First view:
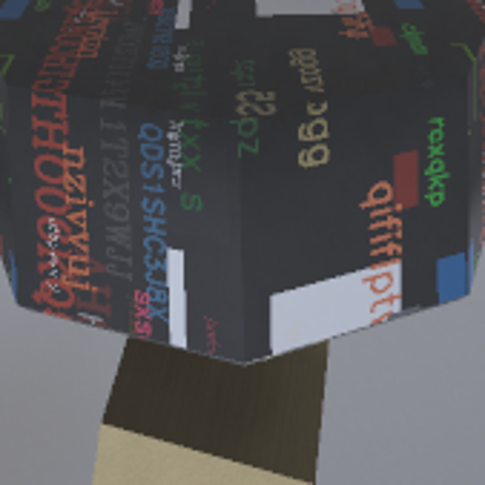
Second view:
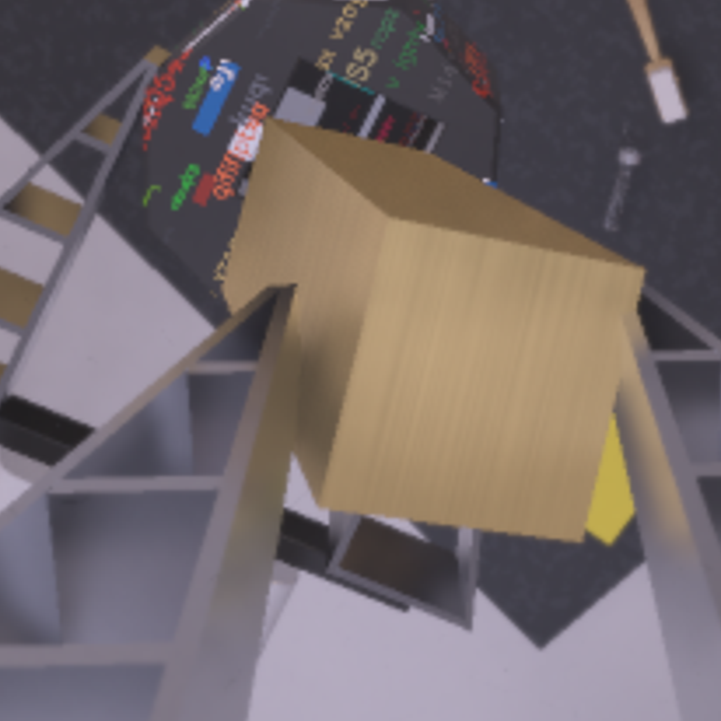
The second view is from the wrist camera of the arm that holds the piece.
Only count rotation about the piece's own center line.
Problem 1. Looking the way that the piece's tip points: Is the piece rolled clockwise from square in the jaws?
Yes

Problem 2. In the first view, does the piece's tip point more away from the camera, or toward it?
Toward

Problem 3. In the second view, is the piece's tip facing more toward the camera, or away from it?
Away

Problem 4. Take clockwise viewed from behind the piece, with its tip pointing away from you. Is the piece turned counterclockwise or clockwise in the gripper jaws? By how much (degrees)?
16° clockwise
